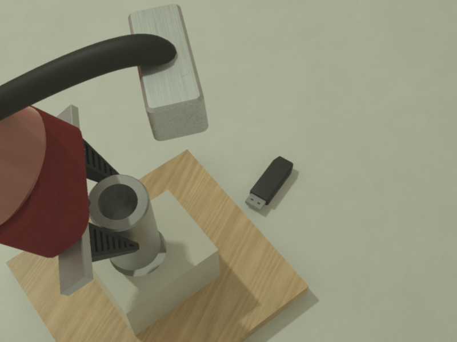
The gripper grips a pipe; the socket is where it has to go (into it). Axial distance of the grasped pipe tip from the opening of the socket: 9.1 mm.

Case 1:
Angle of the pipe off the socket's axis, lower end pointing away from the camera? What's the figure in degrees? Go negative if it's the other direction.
5
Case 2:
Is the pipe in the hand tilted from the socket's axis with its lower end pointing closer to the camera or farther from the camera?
farther
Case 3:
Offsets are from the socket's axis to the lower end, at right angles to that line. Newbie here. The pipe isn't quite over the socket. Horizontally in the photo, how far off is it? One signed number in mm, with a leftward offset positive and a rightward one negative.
+2 mm
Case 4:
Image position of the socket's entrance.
(137, 249)
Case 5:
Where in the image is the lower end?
(133, 244)
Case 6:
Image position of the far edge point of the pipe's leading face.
(126, 220)
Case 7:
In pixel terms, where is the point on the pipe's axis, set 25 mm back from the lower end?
(128, 230)
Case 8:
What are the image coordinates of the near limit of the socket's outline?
(145, 274)
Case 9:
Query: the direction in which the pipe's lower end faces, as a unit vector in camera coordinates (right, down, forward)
[0.00, 0.45, 0.89]
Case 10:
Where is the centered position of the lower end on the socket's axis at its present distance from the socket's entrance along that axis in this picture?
(135, 243)
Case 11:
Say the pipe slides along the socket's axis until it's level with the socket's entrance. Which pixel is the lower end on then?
(135, 250)
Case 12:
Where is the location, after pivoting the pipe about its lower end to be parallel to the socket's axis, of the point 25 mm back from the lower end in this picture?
(128, 226)
